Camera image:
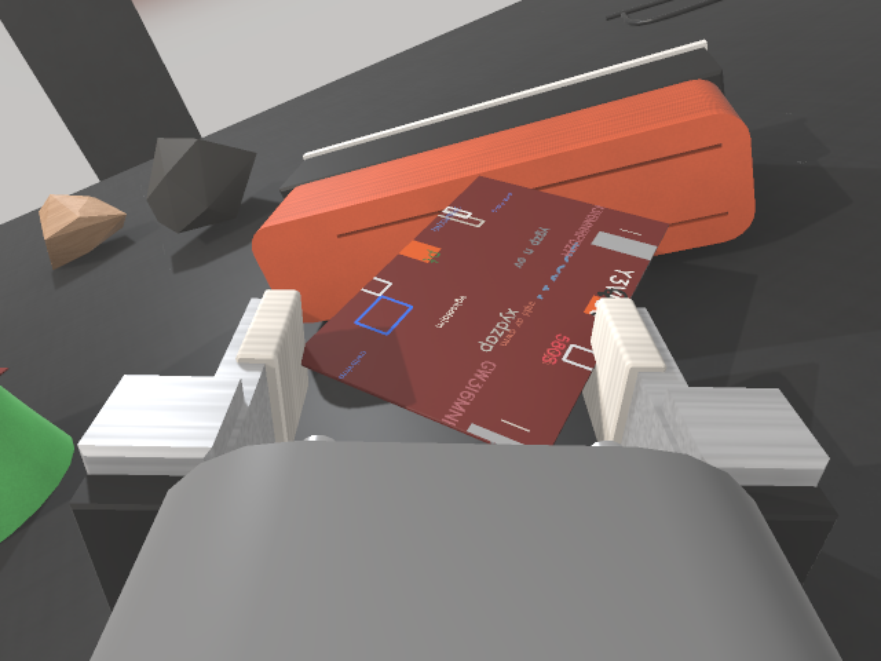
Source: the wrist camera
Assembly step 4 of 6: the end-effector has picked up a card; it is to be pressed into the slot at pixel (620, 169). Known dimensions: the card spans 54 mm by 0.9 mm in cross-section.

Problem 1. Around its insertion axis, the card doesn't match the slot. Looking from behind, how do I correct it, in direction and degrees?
Counter-clockwise by 20°
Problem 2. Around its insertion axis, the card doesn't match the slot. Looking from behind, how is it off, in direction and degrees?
Clockwise by 20°
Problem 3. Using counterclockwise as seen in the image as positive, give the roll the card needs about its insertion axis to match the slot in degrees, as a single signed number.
20
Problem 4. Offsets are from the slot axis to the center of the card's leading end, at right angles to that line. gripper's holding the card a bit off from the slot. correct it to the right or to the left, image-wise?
to the right
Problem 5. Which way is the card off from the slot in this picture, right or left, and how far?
Left, 14.6 mm
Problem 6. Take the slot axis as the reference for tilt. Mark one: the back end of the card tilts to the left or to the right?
left
